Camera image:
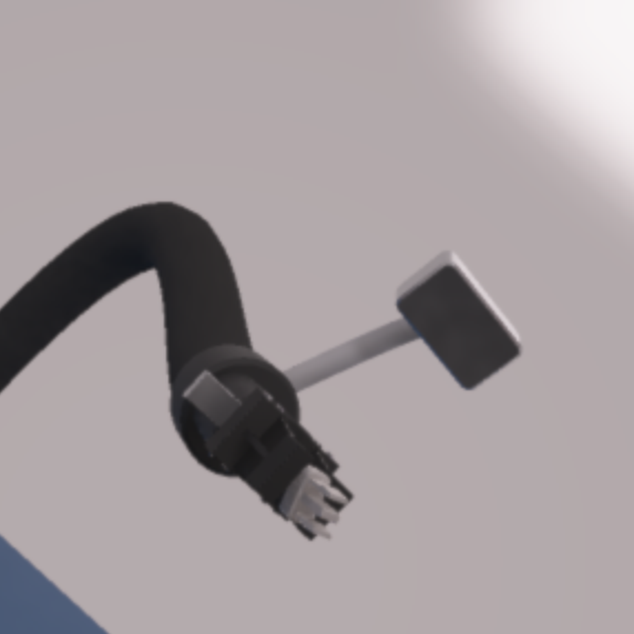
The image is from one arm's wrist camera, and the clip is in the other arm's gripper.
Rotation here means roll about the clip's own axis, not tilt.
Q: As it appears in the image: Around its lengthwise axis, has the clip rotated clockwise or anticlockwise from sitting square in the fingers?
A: Anticlockwise
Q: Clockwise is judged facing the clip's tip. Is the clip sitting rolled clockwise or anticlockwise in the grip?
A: Anticlockwise
